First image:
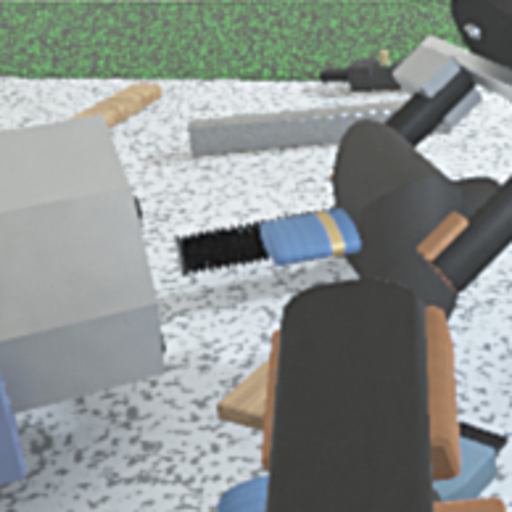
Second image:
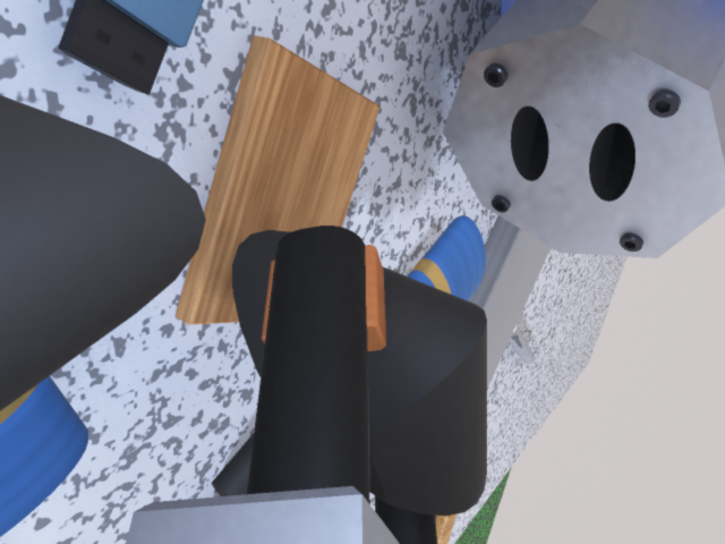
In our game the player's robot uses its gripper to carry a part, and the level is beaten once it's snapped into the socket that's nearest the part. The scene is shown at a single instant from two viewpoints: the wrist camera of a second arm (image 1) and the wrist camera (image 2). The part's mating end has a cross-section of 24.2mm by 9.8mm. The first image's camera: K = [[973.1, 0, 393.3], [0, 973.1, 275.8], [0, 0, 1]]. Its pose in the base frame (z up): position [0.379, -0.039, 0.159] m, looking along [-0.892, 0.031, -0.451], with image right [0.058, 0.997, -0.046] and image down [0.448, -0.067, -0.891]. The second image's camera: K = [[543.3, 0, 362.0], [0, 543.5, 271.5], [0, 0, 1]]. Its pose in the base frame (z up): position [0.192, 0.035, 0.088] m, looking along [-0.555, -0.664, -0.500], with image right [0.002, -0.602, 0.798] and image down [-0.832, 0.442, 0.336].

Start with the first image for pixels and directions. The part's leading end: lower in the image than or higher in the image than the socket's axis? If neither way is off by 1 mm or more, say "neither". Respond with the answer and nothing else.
higher

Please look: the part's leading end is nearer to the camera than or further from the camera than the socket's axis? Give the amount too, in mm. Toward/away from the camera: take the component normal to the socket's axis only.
nearer, 1 mm

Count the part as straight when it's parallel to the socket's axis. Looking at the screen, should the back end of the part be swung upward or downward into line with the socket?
upward

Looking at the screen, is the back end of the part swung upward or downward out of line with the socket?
downward

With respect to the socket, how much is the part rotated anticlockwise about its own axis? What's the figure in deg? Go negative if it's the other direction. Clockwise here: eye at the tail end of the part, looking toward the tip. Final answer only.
0

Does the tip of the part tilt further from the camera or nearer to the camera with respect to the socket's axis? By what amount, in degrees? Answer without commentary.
further, 5 deg
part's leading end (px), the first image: (269,244)
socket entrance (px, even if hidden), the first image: (135,284)
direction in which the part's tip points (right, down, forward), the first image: [-0.94, 0.19, -0.28]
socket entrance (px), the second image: (529,145)
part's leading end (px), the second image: (467,253)
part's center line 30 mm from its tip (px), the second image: (395,347)
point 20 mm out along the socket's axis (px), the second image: (494,196)
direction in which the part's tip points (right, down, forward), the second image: [0.58, -0.65, 0.49]
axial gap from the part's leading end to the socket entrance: 39 mm
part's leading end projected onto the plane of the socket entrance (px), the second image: (538,148)
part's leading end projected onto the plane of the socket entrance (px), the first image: (133,275)

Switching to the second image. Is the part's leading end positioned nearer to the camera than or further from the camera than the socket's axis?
nearer

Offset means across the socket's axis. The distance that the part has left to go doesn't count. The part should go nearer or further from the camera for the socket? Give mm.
Further, 1 mm.

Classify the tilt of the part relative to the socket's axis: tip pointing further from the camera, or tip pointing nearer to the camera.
further

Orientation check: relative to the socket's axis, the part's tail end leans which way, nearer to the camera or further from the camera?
nearer
